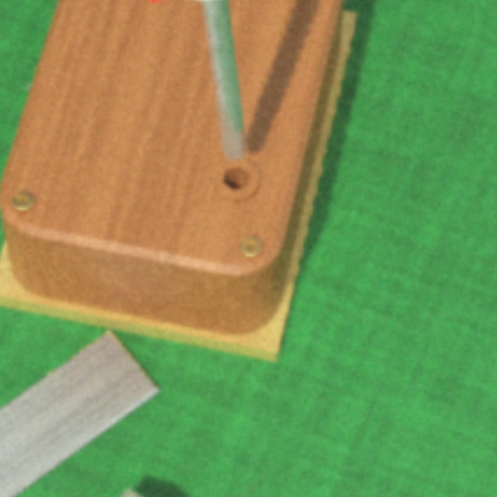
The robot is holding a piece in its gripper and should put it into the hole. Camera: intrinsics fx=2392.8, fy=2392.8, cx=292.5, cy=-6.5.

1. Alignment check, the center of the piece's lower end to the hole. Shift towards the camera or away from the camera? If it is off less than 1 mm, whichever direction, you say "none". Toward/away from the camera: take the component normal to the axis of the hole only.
none
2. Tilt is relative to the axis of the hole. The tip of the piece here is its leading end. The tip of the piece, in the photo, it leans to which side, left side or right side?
right
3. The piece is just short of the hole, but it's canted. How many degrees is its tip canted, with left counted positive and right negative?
-4°
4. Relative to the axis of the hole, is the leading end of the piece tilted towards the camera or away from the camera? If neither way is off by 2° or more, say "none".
none
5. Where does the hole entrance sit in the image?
[236, 178]
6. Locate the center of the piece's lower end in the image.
[235, 151]
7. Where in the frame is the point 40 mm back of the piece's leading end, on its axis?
[219, 31]
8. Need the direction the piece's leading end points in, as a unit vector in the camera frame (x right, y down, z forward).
[0.05, 0.56, 0.82]
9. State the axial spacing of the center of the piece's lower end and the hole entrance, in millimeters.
10.0 mm
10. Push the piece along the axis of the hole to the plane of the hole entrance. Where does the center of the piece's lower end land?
[235, 177]
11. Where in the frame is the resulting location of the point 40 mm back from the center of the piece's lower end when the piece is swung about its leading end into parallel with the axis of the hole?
[236, 34]
